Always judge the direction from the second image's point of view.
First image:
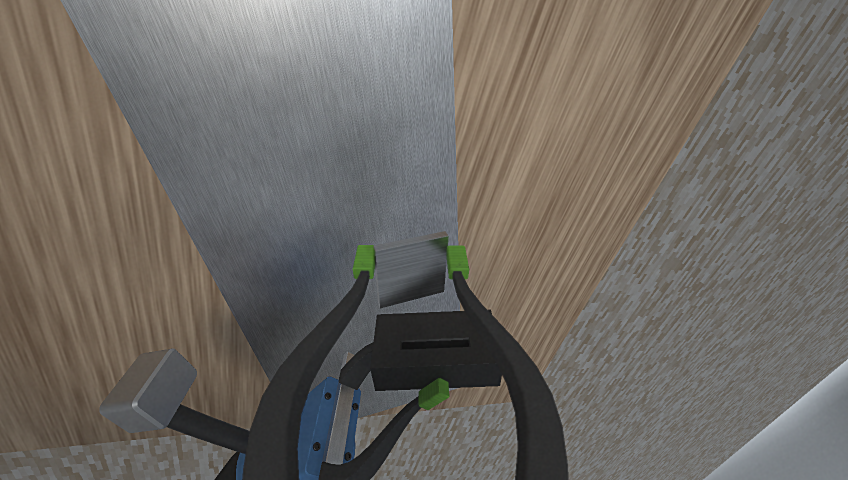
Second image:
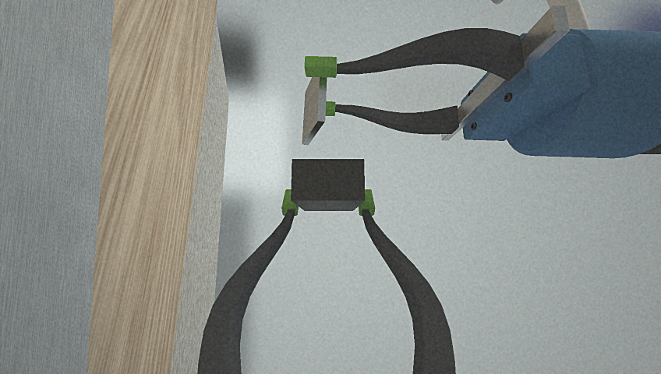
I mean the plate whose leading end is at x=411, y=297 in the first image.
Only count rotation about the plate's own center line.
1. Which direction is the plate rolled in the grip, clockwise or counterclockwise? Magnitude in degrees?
Clockwise, 19 degrees
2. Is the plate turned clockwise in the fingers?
Yes
